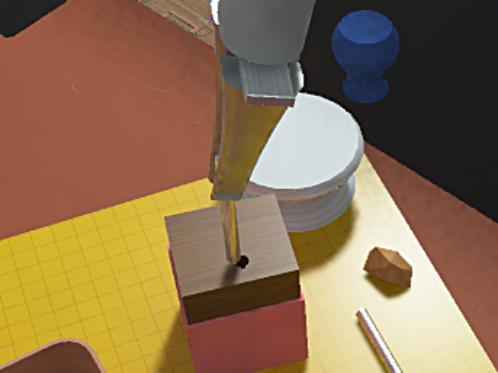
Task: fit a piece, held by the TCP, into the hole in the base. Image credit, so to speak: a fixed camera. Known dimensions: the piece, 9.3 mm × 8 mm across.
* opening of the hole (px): (241, 261)
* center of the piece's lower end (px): (233, 257)
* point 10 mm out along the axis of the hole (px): (240, 250)
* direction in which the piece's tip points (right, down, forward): [-0.05, 0.71, 0.70]
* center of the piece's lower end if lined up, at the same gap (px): (240, 255)
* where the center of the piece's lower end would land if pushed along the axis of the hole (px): (234, 262)
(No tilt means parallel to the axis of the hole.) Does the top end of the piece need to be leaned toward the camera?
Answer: Yes
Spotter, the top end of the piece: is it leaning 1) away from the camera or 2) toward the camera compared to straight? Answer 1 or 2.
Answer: 1
